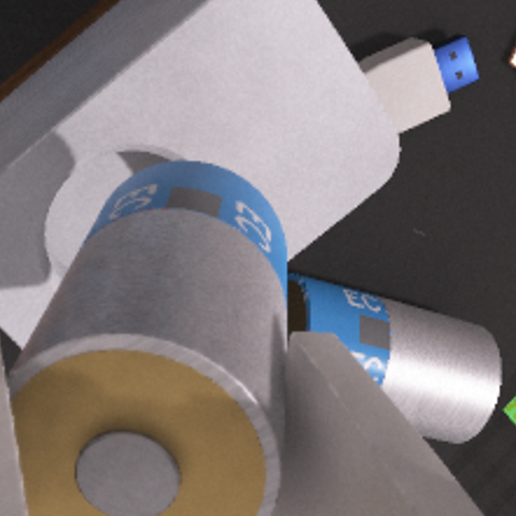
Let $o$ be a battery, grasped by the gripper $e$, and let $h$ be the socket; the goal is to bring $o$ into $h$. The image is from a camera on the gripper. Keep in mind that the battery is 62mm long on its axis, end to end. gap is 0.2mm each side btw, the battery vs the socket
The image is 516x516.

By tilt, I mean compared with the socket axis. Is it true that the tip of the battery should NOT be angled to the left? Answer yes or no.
no

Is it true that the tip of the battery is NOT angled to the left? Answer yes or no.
yes

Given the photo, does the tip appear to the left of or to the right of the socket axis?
Right

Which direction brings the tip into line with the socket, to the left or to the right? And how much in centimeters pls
Left, 0.33 cm
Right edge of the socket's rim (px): x=210, y=238

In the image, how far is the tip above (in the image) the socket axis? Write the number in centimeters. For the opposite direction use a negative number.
0.76

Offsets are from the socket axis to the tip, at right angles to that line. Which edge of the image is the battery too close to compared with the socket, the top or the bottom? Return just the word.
top
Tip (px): x=189, y=254
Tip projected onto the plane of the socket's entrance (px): x=151, y=199
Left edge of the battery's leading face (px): x=93, y=237
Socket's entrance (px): x=130, y=235
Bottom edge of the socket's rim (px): x=121, y=311
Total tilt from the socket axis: 22°
